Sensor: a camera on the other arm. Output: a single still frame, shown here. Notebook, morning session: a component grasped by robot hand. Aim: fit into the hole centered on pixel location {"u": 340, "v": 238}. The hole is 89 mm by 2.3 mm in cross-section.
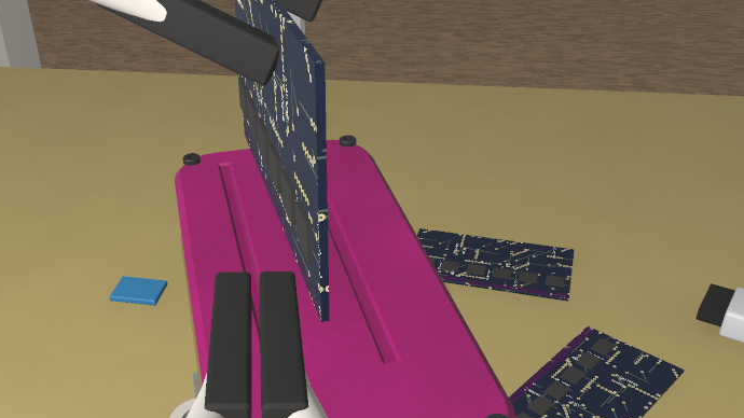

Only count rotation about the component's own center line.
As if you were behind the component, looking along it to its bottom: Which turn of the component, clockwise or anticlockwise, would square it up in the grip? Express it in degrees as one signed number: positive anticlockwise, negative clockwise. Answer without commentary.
-22

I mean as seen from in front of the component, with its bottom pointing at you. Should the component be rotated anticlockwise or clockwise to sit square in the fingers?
Anticlockwise

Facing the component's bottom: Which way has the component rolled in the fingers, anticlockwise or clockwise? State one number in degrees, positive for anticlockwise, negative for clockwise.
-22
